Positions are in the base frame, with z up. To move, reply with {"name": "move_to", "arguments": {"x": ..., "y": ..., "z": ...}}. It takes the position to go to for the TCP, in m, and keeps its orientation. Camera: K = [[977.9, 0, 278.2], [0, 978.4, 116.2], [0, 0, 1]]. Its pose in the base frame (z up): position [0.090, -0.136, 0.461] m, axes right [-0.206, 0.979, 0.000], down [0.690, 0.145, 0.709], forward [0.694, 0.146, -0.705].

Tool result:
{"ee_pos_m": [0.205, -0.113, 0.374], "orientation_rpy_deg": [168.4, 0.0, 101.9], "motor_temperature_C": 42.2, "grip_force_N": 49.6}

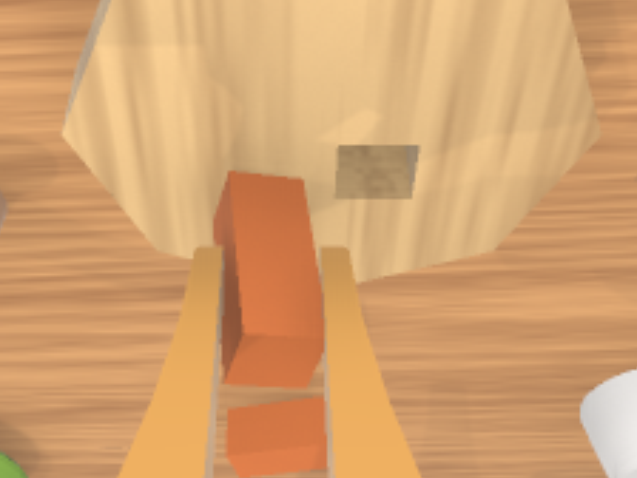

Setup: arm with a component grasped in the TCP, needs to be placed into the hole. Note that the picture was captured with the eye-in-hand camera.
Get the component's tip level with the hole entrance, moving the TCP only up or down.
{"name": "move_to", "arguments": {"x": 0.205, "y": -0.113, "z": 0.373}}
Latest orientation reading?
[168.4, 0.0, 101.9]
